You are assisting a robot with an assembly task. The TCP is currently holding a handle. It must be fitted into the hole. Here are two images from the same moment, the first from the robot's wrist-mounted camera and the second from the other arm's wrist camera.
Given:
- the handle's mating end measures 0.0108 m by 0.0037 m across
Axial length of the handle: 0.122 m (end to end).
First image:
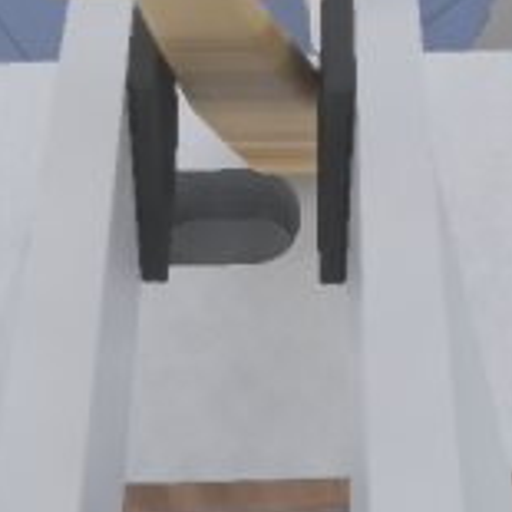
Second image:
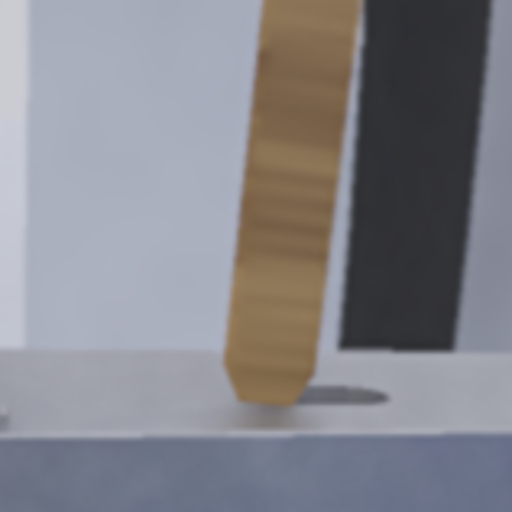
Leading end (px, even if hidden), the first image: (302, 158)
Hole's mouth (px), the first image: (217, 217)
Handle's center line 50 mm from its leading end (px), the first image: (255, 89)
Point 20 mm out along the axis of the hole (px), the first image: (210, 184)
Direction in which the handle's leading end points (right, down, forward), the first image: [0.07, 0.17, 0.98]
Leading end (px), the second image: (265, 403)
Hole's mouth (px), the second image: (322, 395)
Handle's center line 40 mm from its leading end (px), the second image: (308, 35)
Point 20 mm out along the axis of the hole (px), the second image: (334, 224)
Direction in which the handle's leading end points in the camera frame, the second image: [-0.13, 0.96, 0.24]
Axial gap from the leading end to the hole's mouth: 0 mm
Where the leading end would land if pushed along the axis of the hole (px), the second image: (265, 407)
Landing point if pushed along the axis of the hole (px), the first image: (301, 159)
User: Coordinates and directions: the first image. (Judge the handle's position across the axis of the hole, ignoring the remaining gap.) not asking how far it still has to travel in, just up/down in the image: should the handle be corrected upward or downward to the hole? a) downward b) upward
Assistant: a
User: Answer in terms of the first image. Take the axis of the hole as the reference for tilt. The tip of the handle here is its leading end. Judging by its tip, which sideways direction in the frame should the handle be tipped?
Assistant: Left
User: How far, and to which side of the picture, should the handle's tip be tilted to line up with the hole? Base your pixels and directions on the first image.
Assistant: 5° to the left
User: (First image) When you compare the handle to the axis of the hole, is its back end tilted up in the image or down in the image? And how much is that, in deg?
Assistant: Down, 4°
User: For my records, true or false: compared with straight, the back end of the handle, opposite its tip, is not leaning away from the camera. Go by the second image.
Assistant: False
